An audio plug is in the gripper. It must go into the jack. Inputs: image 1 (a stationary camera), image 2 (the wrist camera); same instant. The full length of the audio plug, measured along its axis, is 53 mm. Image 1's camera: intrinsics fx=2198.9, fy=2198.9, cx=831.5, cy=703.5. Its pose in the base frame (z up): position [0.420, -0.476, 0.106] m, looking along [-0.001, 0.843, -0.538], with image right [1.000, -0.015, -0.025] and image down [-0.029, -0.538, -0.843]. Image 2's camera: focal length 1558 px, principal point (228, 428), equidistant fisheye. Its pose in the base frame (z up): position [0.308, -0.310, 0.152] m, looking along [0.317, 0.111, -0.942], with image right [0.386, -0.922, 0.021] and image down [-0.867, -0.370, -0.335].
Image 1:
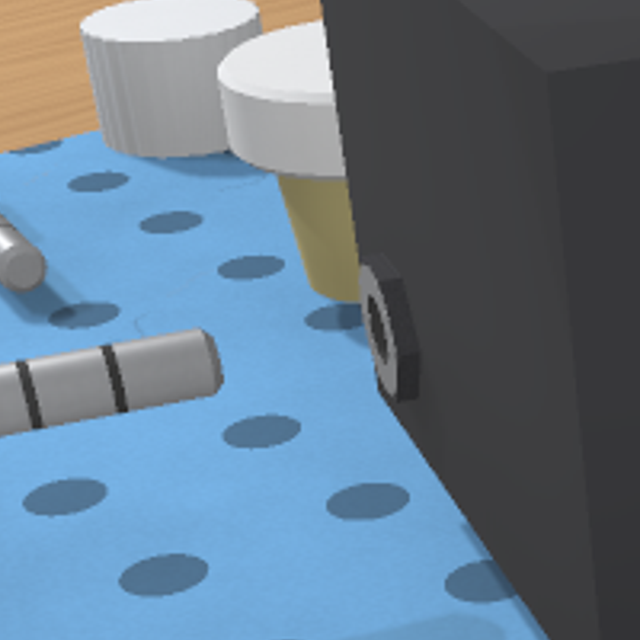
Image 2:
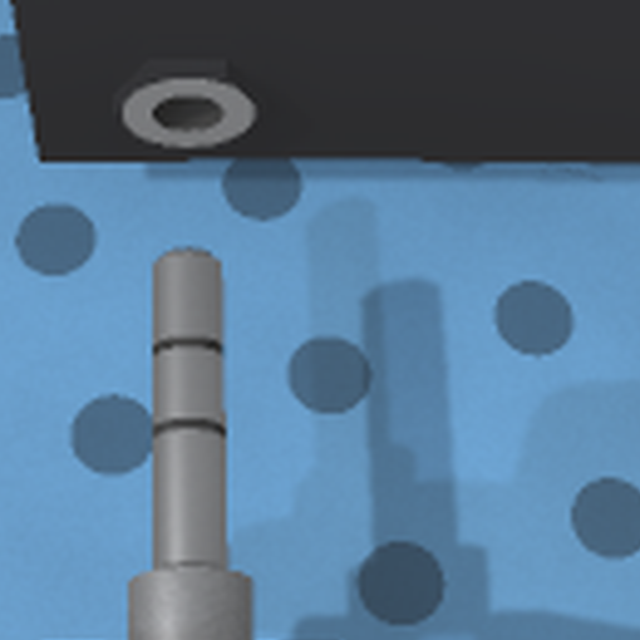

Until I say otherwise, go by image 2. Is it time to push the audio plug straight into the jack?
Yes. It's lined up and straight, so push it straight in.
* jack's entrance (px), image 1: (378, 330)
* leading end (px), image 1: (217, 359)
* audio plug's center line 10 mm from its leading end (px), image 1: (107, 380)
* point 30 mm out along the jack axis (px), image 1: (54, 391)
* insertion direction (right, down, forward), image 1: [0.91, -0.24, 0.34]
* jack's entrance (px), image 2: (188, 113)
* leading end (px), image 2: (187, 258)
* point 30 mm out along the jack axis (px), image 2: (190, 411)
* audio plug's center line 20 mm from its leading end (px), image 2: (189, 468)
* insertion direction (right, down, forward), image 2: [-0.02, -0.94, 0.33]
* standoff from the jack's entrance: 15 mm
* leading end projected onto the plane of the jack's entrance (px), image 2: (186, 113)
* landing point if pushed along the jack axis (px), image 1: (377, 329)
